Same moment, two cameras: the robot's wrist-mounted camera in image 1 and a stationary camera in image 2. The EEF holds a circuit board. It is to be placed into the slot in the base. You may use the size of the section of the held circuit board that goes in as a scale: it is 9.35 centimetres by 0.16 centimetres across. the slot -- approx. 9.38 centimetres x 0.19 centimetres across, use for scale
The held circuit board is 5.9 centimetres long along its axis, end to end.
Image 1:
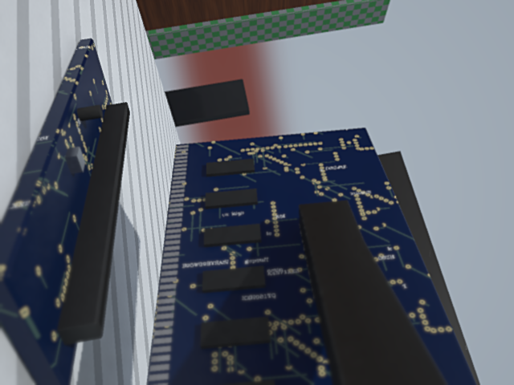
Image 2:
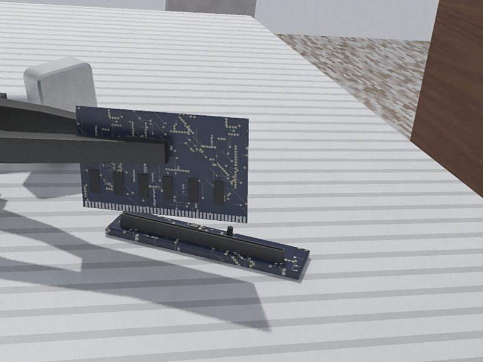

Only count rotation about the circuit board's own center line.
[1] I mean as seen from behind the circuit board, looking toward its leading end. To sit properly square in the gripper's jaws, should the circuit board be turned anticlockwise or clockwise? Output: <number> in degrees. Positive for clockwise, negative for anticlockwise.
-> 4

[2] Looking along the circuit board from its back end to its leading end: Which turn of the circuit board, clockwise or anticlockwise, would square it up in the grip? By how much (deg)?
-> 4 degrees clockwise

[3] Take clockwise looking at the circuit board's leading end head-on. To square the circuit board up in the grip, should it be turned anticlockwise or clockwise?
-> anticlockwise

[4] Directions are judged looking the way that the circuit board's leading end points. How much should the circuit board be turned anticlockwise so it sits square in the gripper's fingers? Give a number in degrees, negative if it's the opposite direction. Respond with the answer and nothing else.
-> -4
